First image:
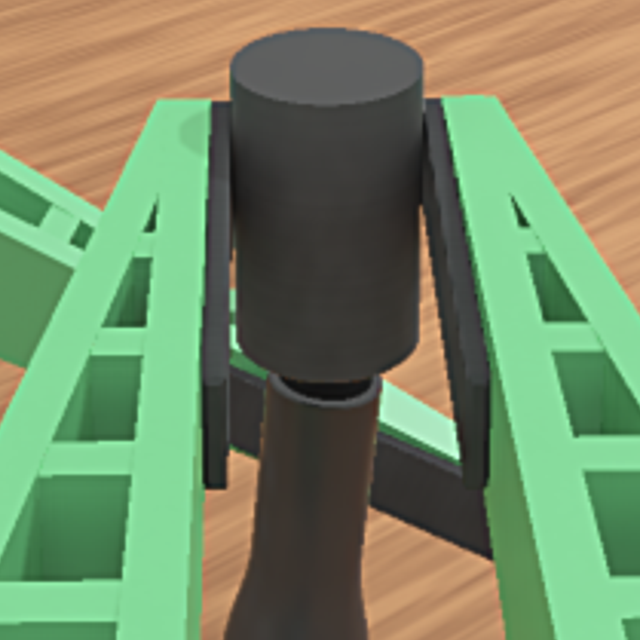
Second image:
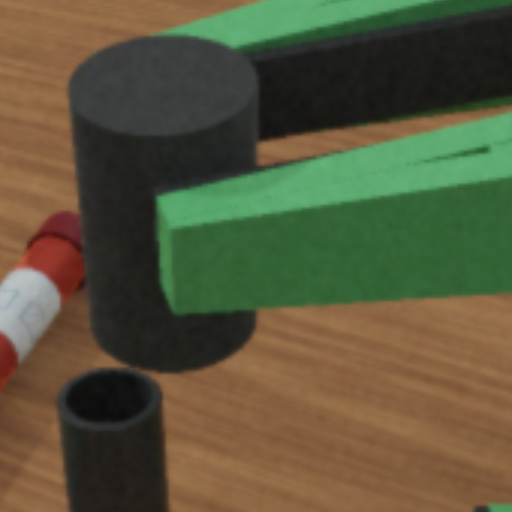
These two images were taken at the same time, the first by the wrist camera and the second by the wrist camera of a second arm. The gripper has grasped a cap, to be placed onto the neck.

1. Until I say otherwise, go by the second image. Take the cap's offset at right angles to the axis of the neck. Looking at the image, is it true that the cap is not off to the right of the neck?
No
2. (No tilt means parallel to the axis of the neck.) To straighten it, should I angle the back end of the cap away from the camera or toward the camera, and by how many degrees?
Away from the camera, 5 degrees
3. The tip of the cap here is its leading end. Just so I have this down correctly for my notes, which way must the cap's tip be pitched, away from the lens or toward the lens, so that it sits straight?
Toward
